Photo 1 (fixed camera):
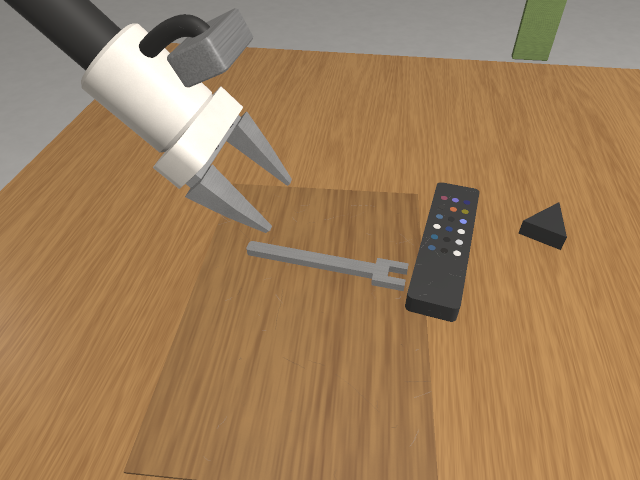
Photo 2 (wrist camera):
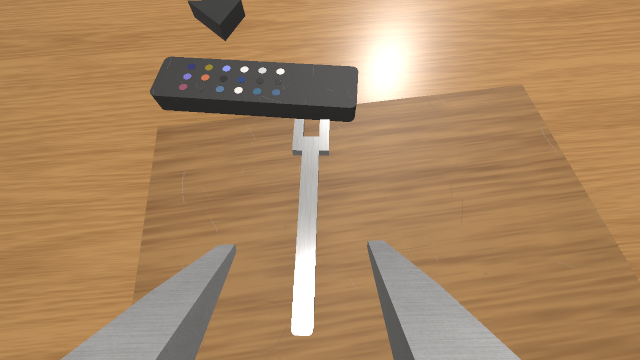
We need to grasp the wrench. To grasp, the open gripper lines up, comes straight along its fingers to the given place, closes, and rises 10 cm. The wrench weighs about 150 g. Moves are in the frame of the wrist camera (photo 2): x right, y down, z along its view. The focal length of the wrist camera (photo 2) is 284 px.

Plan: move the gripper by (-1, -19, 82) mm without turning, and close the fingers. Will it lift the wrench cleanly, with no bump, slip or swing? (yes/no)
yes

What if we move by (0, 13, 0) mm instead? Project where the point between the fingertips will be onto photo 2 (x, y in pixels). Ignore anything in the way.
(301, 275)

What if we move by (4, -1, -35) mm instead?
(306, 267)
